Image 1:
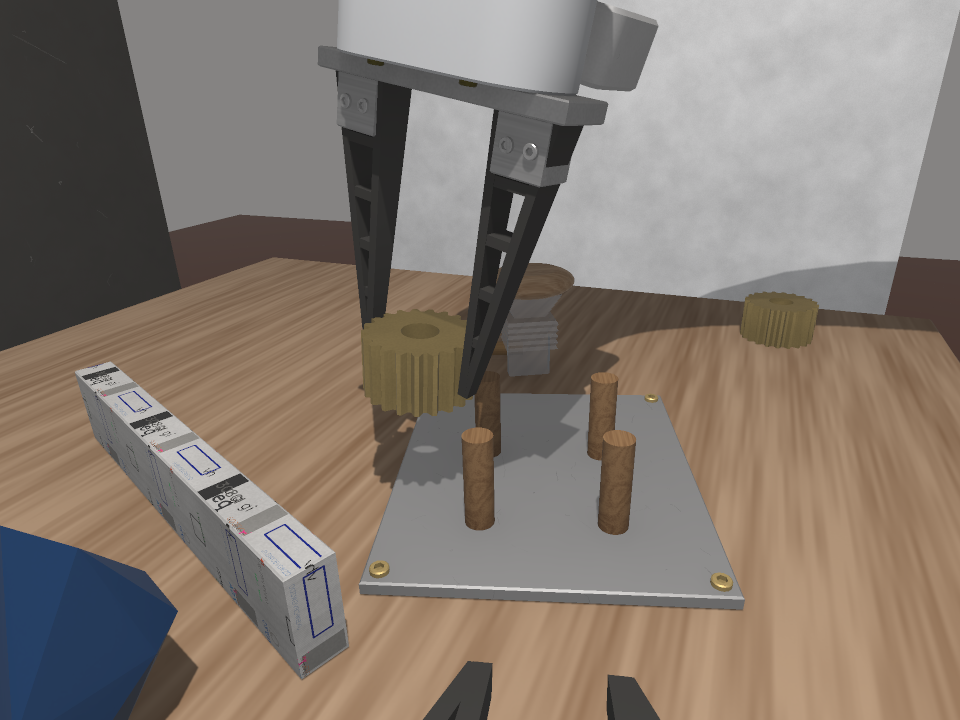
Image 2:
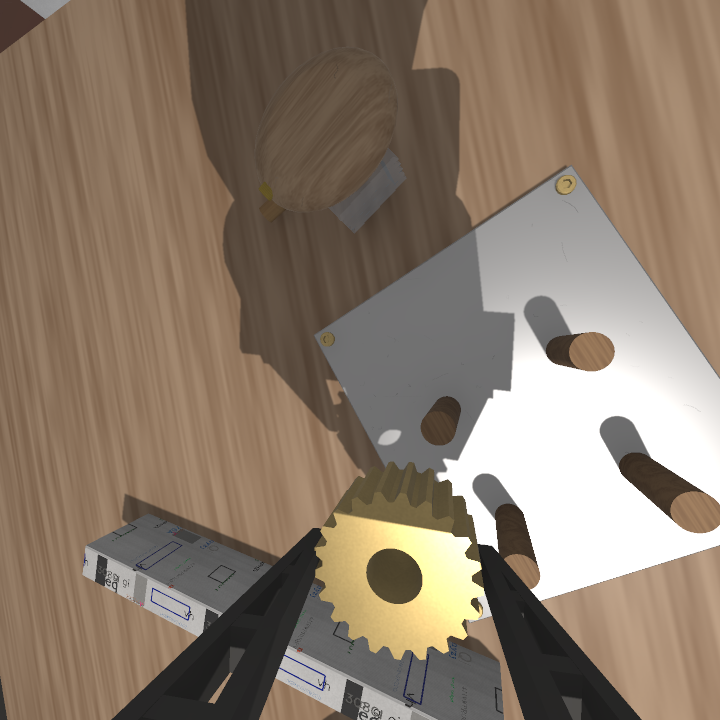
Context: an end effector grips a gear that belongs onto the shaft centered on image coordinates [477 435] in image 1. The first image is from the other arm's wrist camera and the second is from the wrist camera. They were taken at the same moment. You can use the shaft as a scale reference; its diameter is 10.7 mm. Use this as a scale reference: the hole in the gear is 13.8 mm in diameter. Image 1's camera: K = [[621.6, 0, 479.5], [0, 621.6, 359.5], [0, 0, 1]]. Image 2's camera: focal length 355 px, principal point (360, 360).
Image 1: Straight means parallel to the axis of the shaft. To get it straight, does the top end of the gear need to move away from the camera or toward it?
Away
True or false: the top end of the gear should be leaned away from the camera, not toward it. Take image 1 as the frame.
True
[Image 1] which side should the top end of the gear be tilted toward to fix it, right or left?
left
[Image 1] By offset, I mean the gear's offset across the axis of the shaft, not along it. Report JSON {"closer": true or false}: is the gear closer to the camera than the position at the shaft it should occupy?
{"closer": false}
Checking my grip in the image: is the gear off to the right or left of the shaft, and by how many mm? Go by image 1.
Left, 19 mm
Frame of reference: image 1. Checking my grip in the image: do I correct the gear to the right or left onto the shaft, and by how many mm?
Right, 19 mm
